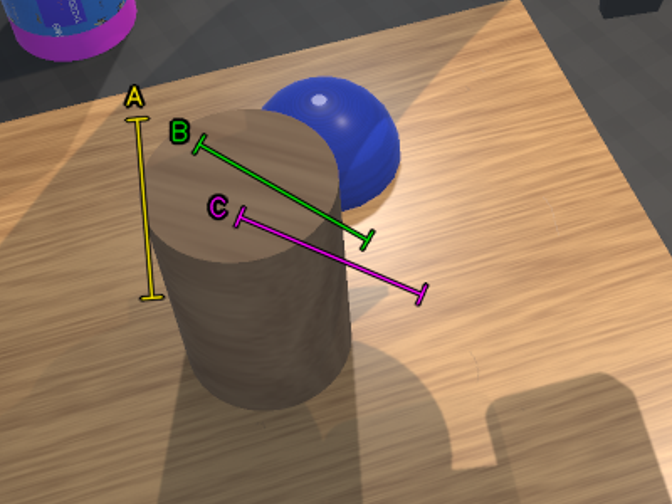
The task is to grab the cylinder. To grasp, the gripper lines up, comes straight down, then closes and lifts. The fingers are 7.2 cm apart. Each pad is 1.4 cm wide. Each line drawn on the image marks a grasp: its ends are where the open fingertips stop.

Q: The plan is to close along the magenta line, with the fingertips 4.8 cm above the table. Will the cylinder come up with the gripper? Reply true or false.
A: false
